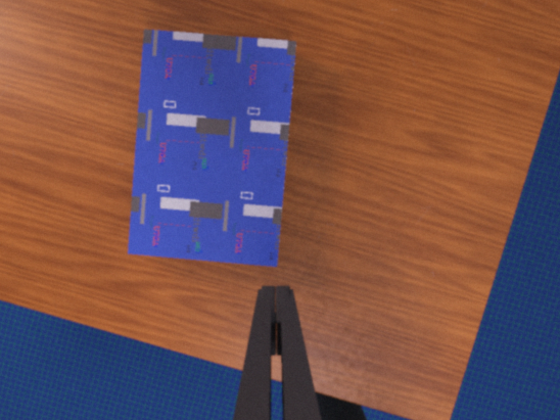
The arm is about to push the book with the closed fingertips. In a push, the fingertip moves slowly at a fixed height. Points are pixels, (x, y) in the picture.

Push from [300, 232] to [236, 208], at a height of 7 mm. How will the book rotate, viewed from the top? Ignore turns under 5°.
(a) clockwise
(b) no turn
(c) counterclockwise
a
